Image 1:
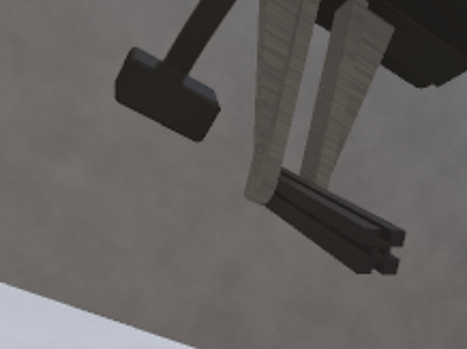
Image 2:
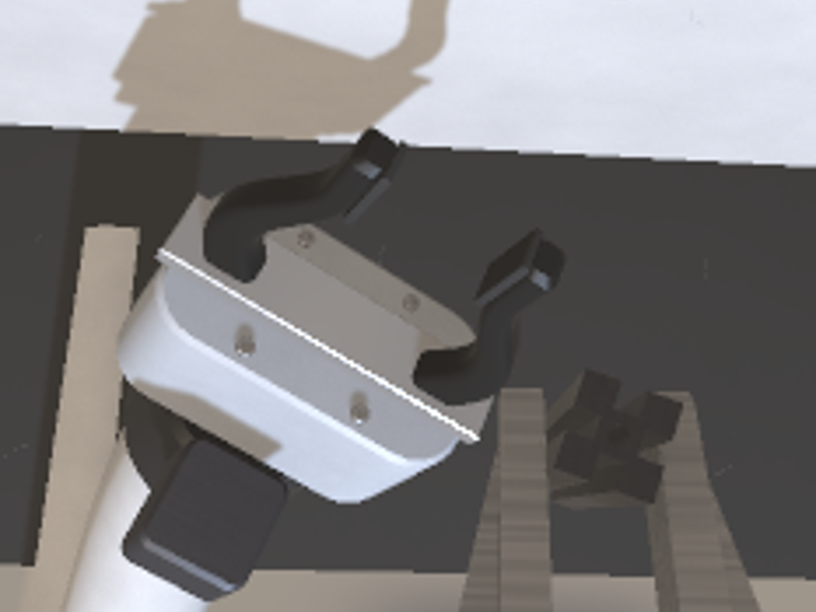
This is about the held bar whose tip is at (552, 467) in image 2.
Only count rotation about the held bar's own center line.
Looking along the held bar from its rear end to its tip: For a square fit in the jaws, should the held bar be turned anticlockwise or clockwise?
Anticlockwise
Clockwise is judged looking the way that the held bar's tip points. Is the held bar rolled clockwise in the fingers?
Yes
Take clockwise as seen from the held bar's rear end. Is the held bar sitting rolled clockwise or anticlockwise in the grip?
Clockwise
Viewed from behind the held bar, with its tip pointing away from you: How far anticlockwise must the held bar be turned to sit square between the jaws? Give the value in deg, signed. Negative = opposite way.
+19
